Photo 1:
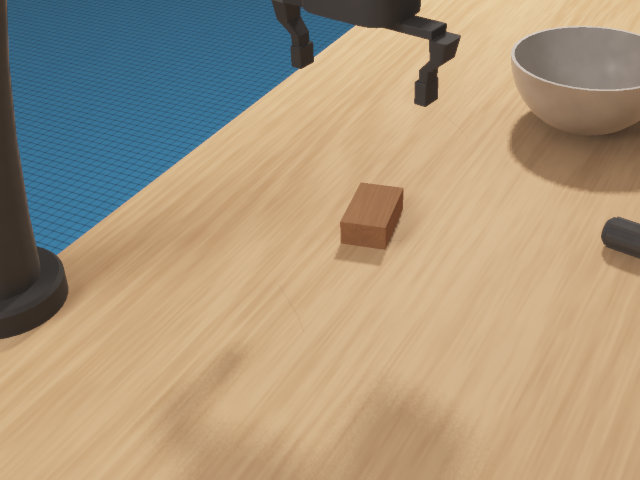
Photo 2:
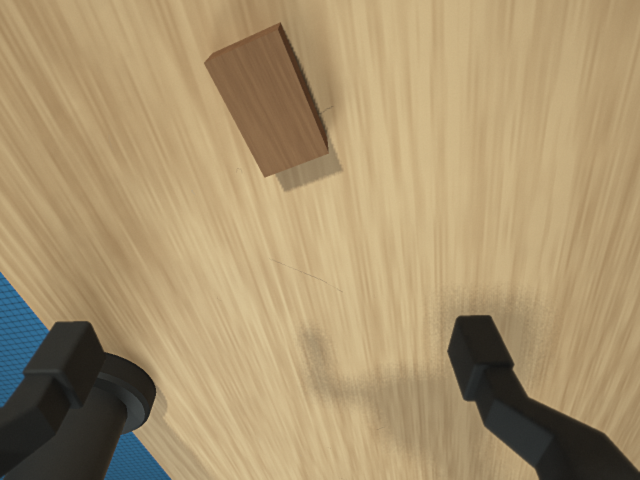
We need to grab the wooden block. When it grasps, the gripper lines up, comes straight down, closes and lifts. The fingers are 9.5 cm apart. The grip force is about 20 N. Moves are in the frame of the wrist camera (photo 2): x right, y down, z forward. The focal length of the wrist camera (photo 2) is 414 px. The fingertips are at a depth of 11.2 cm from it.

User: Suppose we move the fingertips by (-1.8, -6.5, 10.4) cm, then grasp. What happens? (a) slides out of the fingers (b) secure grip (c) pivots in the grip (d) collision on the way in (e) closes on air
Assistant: a

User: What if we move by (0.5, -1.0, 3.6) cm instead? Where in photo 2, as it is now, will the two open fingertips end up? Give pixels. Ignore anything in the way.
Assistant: (167, 286) and (433, 282)

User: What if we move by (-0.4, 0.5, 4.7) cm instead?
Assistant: (155, 323) and (402, 319)

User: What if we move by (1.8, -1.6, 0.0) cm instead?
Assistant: (165, 281) and (515, 277)

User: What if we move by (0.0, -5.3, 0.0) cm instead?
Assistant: (100, 142) and (450, 139)

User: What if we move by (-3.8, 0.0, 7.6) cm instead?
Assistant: (106, 299) and (316, 296)

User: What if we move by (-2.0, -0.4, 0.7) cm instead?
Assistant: (44, 319) and (374, 314)

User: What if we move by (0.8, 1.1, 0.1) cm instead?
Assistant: (133, 378) and (479, 372)

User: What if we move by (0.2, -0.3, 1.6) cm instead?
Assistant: (132, 317) and (440, 313)
